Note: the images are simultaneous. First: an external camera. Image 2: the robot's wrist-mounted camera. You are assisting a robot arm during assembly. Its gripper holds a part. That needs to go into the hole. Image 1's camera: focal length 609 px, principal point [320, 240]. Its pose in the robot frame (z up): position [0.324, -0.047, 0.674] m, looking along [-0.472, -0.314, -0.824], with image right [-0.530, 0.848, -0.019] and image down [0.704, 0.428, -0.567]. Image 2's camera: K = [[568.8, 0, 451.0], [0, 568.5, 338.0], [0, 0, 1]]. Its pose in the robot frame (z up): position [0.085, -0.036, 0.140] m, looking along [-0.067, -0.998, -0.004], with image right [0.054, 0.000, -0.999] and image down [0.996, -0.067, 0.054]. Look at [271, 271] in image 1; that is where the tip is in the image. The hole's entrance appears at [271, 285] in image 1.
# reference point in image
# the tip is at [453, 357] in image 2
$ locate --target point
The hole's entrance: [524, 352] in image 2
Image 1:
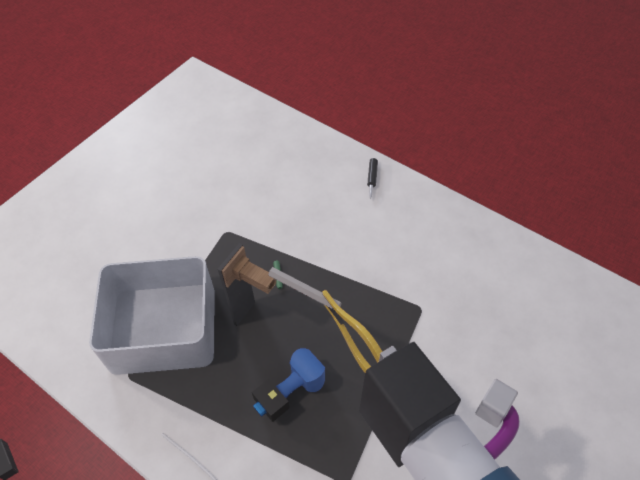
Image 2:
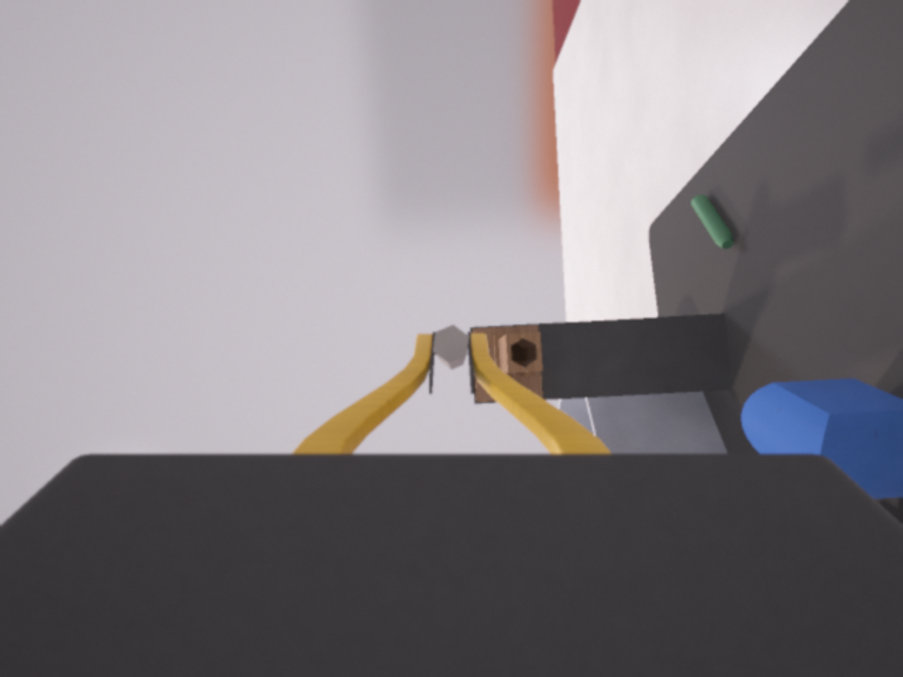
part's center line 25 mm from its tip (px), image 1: [291, 282]
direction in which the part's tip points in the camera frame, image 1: [-0.85, -0.41, 0.32]
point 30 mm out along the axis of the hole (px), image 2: [534, 349]
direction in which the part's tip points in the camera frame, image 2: [0.01, 0.08, 1.00]
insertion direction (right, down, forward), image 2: [0.00, 0.07, 1.00]
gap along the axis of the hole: 2.4 mm
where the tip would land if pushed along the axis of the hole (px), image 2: [453, 357]
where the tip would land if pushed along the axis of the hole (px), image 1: [269, 270]

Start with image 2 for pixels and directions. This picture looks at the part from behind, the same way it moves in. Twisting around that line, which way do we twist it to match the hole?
Counterclockwise.

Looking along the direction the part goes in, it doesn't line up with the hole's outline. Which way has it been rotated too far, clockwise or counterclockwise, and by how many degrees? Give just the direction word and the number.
clockwise 10

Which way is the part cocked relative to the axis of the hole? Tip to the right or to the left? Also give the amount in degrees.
1° right

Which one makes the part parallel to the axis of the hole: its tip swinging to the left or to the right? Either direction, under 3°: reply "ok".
ok

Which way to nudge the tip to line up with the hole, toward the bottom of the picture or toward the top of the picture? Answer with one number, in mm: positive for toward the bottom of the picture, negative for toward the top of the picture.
-2.0

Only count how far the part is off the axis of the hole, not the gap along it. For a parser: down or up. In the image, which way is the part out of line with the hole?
down

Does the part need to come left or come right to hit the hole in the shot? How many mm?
Right, 29.9 mm

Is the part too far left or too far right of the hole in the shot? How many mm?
Left, 29.9 mm
